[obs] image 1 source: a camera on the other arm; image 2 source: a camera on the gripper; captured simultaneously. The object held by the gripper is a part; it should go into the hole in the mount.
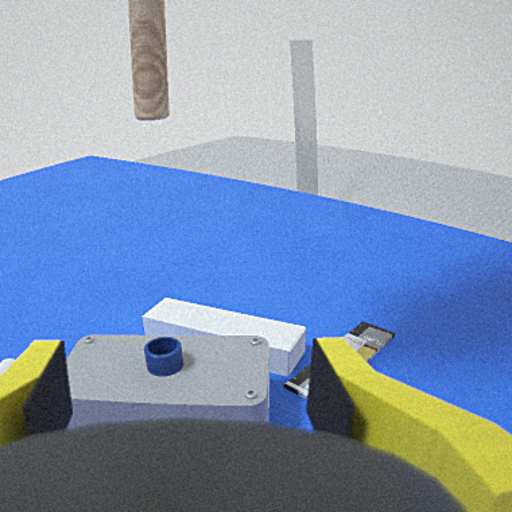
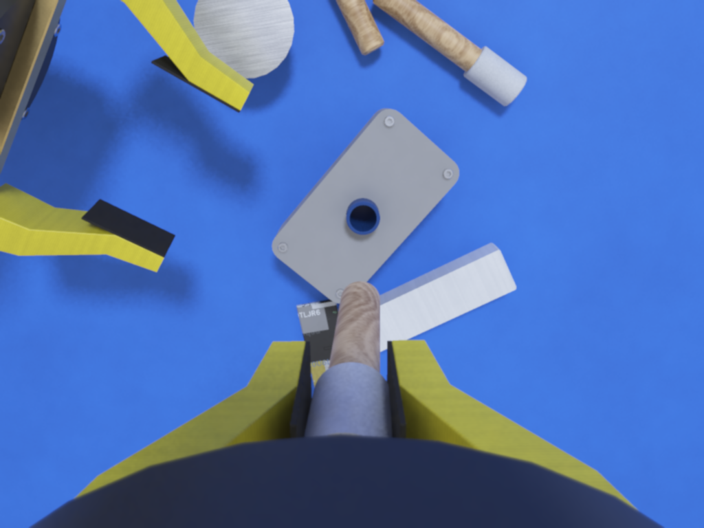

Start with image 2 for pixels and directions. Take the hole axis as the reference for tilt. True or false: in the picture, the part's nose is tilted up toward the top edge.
True
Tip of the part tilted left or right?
Right
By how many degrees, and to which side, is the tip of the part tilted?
3° to the right
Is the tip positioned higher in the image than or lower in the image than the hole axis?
Lower
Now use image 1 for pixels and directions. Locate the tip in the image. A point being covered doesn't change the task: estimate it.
(152, 118)
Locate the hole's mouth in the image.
(162, 346)
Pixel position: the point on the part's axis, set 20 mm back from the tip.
(148, 56)
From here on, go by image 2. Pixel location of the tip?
(360, 298)
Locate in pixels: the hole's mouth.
(363, 218)
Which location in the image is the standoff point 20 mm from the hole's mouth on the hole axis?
(364, 228)
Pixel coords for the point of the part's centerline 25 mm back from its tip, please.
(357, 336)
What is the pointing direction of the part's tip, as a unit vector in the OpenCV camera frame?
[0.05, -0.32, 0.95]
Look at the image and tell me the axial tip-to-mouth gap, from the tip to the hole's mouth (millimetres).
84.5
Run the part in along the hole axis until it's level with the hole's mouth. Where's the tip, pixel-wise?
(357, 232)
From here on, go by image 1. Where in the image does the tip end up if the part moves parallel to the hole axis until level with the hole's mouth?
(179, 343)
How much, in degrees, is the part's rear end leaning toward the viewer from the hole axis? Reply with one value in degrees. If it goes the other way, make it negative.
+2
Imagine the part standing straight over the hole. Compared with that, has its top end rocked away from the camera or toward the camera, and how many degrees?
Toward the camera, 2 degrees.
